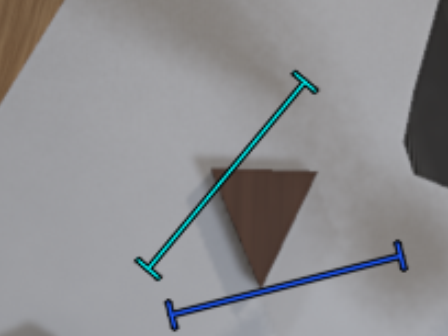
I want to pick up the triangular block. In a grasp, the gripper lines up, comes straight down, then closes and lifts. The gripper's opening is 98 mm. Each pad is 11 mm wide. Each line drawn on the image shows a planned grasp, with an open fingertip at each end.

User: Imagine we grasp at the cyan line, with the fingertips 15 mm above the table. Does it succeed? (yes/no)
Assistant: no
